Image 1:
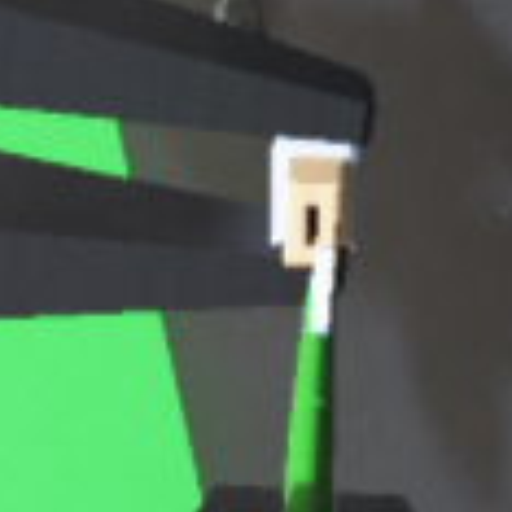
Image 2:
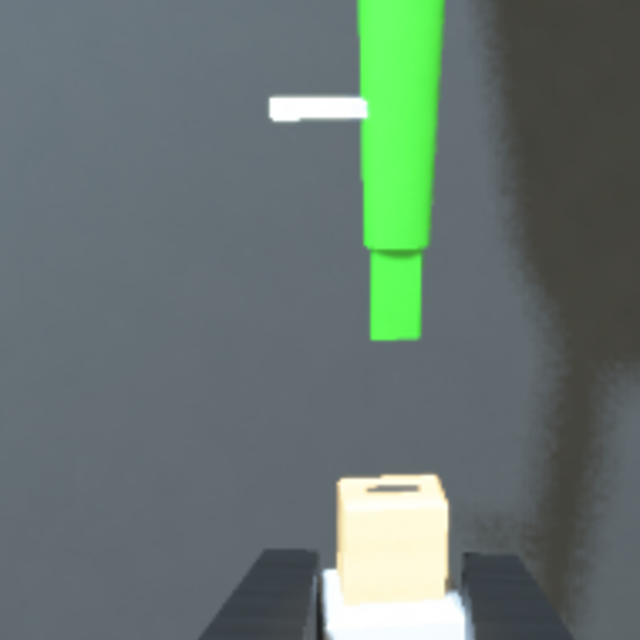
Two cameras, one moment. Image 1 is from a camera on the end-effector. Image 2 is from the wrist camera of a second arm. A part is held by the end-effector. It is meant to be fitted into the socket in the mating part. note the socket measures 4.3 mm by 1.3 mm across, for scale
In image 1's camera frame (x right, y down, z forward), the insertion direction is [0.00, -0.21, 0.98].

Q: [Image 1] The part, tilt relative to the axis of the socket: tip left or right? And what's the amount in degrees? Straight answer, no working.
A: 0.2° left
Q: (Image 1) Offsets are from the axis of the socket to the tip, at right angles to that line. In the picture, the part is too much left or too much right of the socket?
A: Too much right
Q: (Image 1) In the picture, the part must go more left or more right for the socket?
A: More left
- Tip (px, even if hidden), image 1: (321, 275)
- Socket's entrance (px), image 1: (311, 225)
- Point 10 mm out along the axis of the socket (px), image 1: (308, 267)
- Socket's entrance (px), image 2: (392, 489)
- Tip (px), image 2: (395, 337)
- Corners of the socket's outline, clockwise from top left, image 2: (363, 486), (419, 484), (421, 491), (365, 494)
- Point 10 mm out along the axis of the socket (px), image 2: (396, 366)
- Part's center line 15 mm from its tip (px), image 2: (399, 142)
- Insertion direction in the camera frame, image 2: [-0.03, 0.97, 0.25]
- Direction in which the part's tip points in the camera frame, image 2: [-0.02, 0.97, 0.24]
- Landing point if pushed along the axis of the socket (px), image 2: (391, 481)
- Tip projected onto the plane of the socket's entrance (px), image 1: (324, 226)
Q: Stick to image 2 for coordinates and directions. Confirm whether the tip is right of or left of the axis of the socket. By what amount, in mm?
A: 0 mm
